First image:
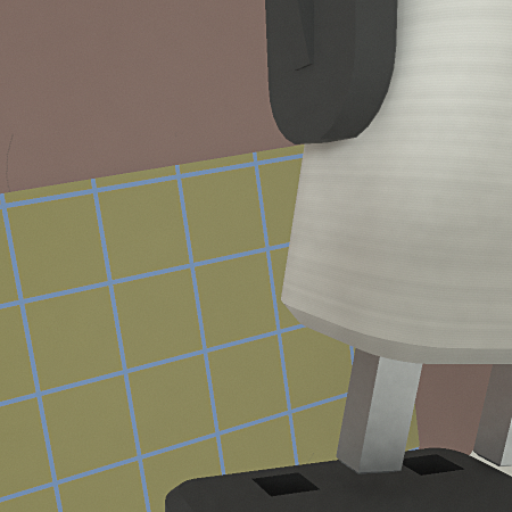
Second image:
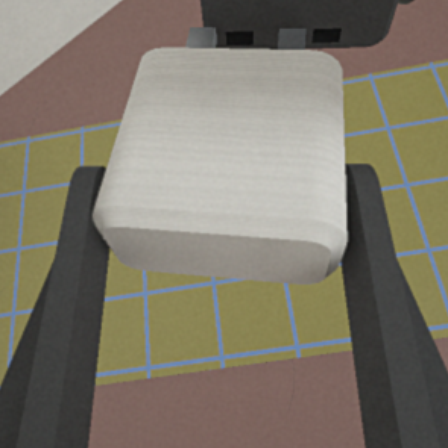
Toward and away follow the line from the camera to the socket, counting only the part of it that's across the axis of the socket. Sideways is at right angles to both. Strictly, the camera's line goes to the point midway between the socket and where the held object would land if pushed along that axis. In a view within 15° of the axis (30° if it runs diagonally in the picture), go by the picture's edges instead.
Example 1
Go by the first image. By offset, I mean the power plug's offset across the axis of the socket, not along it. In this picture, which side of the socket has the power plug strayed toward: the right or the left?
It has strayed toward the right.
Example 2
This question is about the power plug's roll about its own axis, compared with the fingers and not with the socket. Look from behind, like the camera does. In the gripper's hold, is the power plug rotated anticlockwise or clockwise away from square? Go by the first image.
It's rotated anticlockwise by 4.5 degrees.
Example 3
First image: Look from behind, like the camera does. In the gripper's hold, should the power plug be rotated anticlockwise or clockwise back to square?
It should be rotated clockwise by 4.5 degrees.
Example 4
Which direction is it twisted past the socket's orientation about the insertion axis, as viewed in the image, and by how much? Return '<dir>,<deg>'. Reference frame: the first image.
counterclockwise,1.6
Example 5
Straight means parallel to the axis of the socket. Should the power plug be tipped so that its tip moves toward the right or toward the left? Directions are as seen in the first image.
Its tip should move toward the right.
